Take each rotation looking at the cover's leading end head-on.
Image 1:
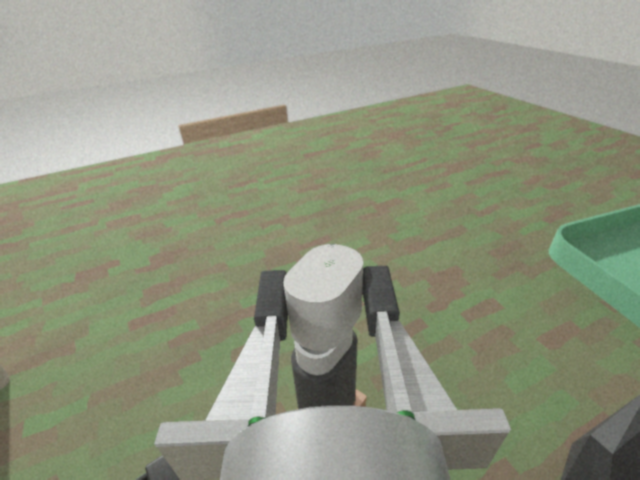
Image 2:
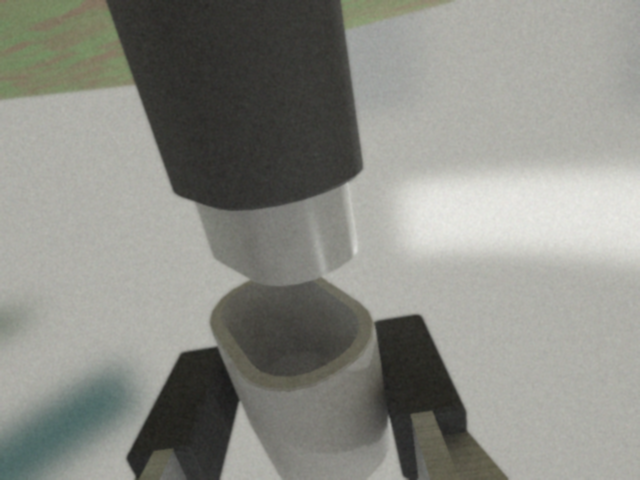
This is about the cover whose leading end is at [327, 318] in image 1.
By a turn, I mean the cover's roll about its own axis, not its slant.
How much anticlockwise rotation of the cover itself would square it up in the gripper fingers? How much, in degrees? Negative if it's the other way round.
-31.5
